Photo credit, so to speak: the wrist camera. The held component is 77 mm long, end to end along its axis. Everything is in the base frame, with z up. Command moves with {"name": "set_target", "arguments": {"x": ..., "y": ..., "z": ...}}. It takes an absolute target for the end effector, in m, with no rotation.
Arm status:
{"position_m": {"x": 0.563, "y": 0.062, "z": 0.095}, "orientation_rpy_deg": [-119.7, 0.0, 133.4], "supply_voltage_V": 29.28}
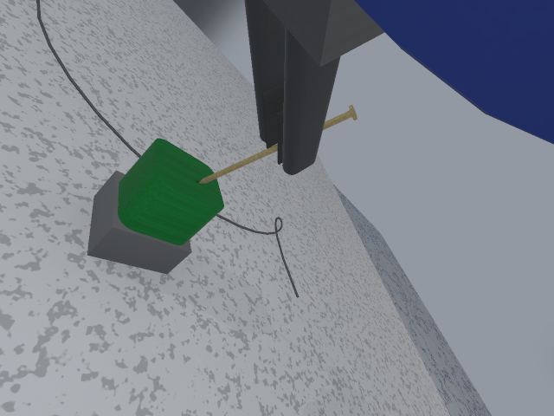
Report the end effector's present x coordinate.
0.563
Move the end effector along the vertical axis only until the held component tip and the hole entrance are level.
{"name": "set_target", "arguments": {"x": 0.563, "y": 0.062, "z": 0.095}}
